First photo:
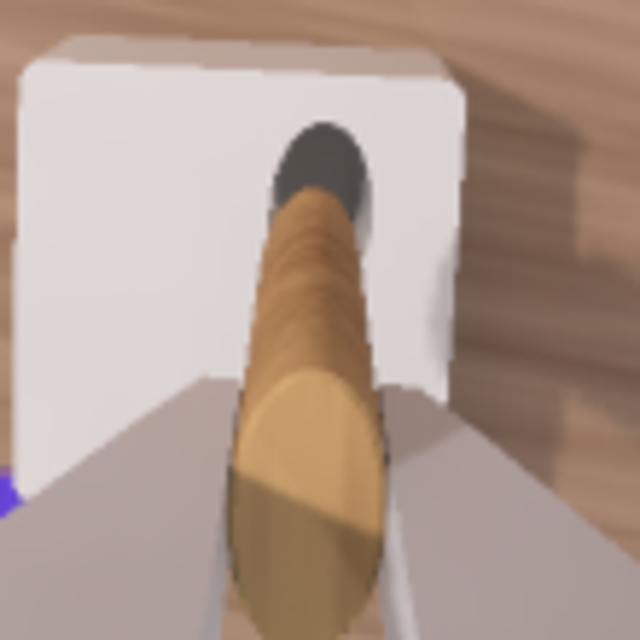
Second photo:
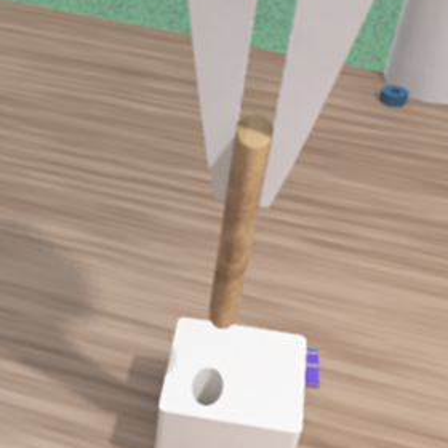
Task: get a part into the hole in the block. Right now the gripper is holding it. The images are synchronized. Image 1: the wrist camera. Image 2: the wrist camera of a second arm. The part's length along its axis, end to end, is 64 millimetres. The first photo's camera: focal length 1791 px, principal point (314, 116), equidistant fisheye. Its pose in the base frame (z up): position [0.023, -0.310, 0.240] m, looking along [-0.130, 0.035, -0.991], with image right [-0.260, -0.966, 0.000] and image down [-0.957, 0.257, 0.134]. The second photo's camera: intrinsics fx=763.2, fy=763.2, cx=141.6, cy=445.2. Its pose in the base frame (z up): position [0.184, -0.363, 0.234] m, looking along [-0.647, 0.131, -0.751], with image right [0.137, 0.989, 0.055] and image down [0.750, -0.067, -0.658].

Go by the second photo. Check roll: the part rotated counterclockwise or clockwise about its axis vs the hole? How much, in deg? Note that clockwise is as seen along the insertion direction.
0 degrees
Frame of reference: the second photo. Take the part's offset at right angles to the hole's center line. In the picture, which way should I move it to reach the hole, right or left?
left
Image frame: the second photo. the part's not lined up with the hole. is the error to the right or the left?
to the right
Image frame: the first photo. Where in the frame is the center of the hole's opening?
(320, 213)
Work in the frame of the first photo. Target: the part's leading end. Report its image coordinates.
(309, 286)
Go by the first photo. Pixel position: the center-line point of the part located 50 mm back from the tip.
(308, 447)
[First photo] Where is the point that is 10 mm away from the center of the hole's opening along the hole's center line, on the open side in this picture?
(321, 230)
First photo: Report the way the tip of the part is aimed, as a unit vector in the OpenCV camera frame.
[0.00, -0.13, 0.99]
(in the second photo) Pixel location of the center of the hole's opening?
(207, 386)
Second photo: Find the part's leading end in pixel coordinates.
(223, 312)
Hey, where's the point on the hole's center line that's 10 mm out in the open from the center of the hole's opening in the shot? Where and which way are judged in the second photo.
(210, 366)
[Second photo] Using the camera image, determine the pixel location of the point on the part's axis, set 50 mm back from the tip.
(246, 177)
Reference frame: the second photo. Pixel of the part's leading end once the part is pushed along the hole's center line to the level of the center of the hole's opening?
(210, 385)
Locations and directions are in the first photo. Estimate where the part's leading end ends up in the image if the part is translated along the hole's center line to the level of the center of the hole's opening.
(310, 218)
